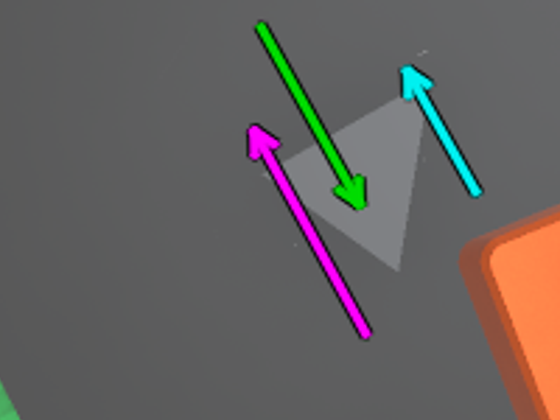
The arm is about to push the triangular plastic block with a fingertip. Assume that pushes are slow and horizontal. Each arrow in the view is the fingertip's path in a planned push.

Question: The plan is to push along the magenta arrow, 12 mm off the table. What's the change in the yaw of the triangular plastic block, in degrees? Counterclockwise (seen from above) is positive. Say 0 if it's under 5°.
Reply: -22
